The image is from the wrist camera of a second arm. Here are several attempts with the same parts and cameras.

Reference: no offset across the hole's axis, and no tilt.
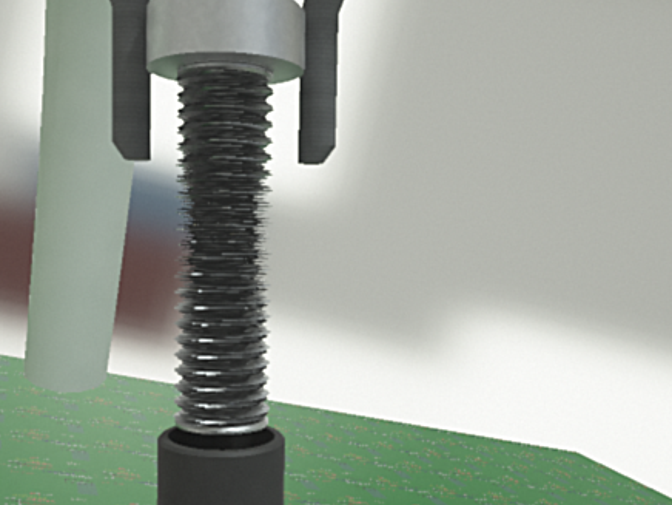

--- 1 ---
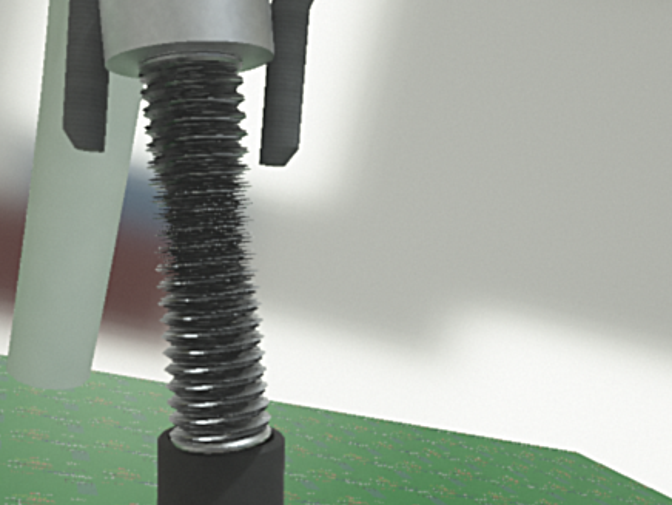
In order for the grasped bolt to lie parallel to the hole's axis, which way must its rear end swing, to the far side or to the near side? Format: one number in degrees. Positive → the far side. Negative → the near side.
0.7

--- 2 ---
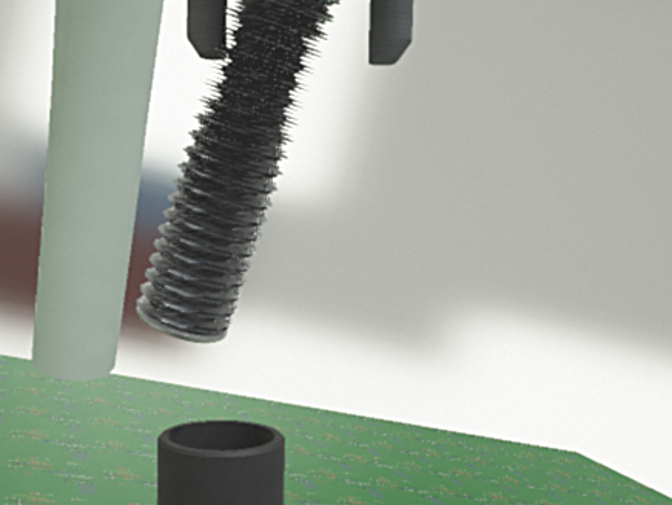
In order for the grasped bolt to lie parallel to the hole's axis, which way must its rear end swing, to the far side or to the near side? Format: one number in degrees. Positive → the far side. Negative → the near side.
13.9

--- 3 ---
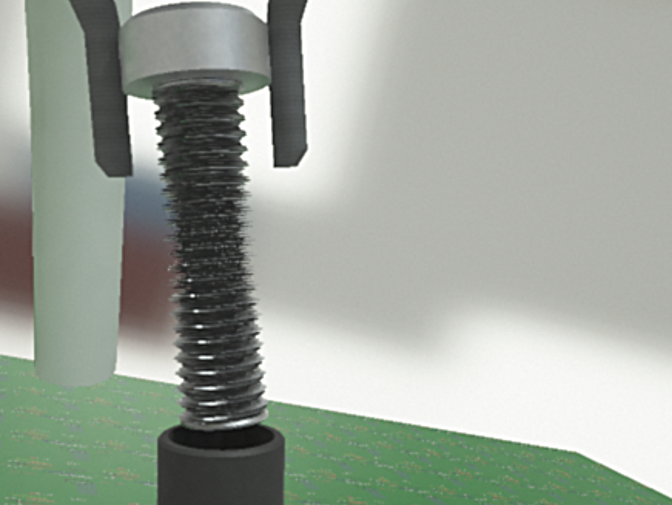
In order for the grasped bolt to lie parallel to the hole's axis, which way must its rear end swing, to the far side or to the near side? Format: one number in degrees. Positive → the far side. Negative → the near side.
-0.6

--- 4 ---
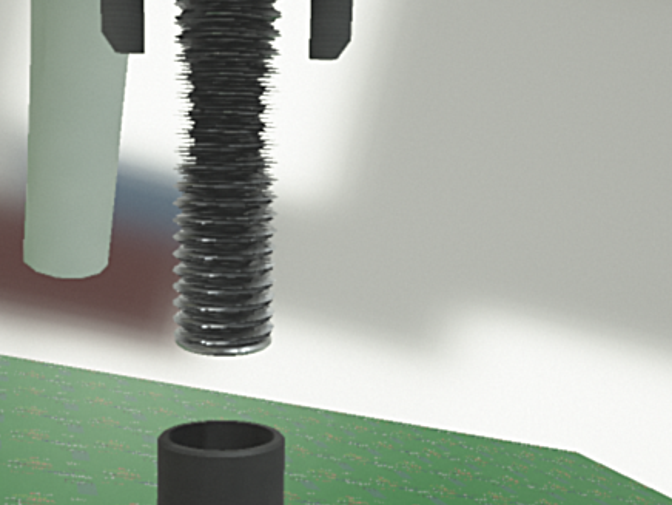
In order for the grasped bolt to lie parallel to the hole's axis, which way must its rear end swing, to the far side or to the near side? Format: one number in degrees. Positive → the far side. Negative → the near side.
9.2

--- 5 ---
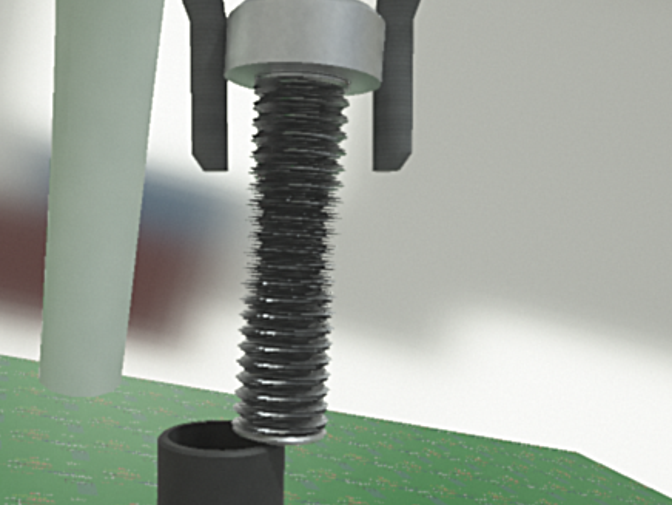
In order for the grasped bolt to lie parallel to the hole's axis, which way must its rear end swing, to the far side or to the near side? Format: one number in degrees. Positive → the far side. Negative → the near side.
-0.1

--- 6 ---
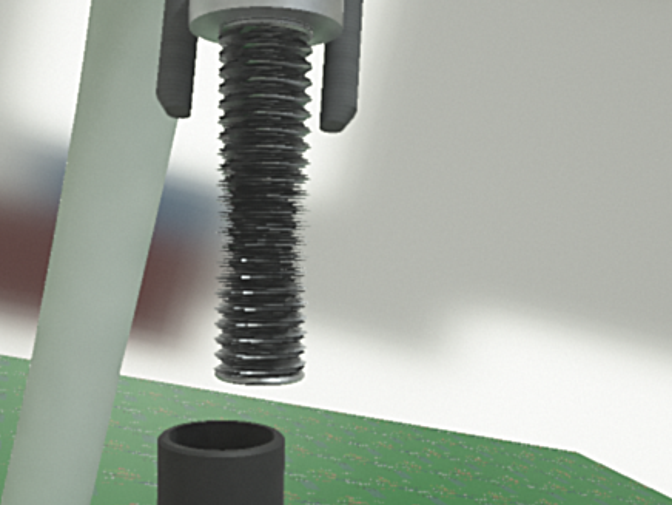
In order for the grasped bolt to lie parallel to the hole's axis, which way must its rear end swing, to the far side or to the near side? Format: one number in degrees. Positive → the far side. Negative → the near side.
0.0

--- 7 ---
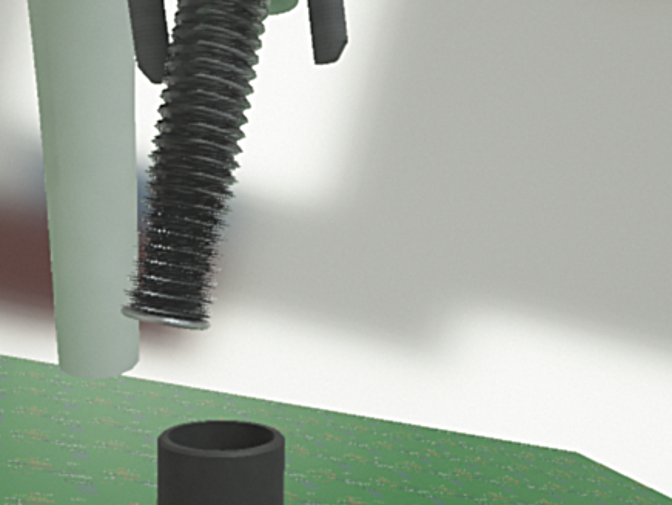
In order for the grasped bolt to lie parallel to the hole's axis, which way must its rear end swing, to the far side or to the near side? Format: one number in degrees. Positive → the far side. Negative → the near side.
-1.4
